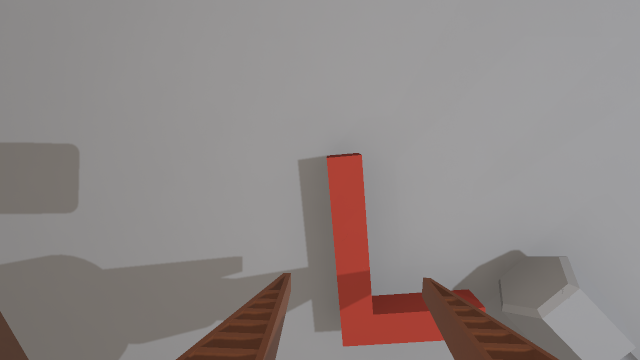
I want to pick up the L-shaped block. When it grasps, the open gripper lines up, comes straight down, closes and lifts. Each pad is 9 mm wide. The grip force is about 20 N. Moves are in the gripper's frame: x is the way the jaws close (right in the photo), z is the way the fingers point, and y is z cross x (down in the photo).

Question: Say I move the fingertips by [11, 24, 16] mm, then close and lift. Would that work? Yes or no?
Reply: No

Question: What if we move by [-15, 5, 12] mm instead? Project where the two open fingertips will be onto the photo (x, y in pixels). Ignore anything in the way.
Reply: [265, 279] and [385, 284]

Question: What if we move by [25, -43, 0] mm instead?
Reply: [345, 198] and [484, 202]
